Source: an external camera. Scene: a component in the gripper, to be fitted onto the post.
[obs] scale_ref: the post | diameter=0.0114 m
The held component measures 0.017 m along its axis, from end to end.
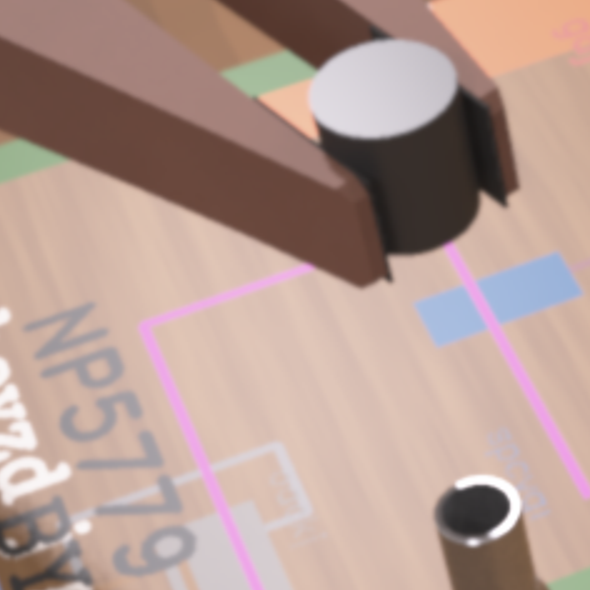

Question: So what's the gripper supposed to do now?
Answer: It's lined up and straight, so push it straight on.
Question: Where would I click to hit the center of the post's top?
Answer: (476, 509)
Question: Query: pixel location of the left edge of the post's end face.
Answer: (433, 518)
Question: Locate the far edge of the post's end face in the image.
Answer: (469, 477)
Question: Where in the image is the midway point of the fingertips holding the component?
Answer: (439, 195)
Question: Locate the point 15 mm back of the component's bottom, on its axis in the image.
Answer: (386, 105)
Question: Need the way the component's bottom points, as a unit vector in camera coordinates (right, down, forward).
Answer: [0.07, 0.62, 0.78]
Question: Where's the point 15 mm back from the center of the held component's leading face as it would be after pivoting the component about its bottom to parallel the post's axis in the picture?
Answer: (386, 105)
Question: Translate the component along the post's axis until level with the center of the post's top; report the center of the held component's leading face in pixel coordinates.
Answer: (480, 511)
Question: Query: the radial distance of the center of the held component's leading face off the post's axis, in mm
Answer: 0.7 mm
